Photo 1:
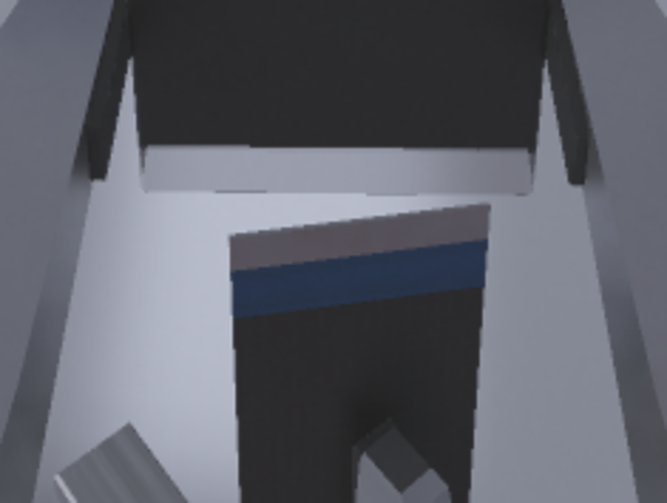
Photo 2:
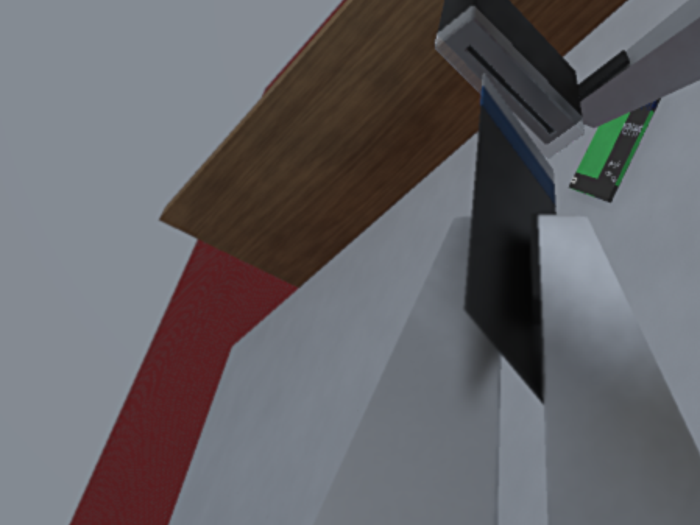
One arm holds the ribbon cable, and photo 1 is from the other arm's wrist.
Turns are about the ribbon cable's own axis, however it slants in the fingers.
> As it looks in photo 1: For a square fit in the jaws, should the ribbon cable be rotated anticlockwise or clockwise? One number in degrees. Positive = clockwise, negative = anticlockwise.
-31

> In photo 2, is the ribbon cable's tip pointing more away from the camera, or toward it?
Away
